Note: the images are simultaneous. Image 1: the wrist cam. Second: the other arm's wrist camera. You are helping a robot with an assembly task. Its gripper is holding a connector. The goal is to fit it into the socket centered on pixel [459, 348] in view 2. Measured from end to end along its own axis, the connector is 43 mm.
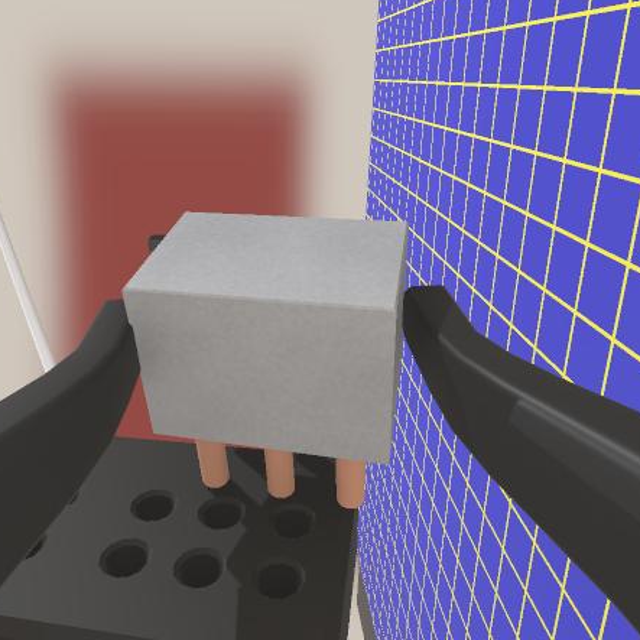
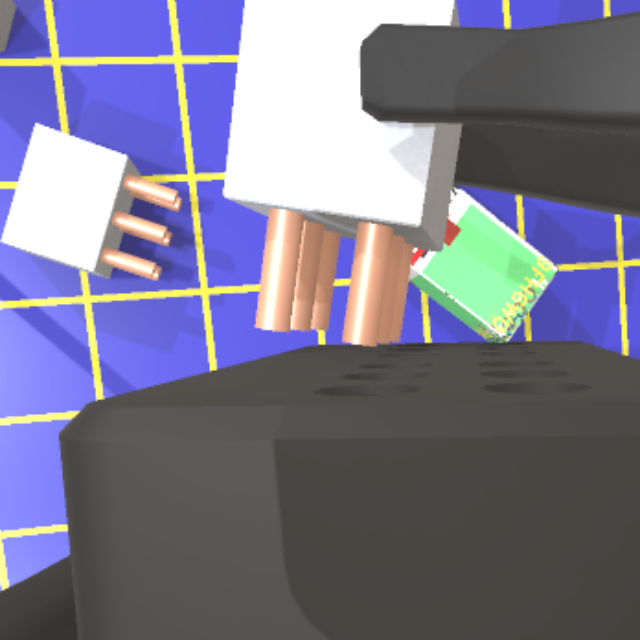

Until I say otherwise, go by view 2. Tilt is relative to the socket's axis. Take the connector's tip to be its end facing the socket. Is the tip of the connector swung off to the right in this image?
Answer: No.
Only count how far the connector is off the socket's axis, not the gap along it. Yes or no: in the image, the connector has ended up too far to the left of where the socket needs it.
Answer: Yes
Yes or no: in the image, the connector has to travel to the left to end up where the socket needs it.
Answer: No
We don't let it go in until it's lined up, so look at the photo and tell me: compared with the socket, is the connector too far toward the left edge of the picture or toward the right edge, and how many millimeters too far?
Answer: Toward the left edge, 17.8 mm
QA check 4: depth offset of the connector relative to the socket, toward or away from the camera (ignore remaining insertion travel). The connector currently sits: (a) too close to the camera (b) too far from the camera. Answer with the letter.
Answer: b
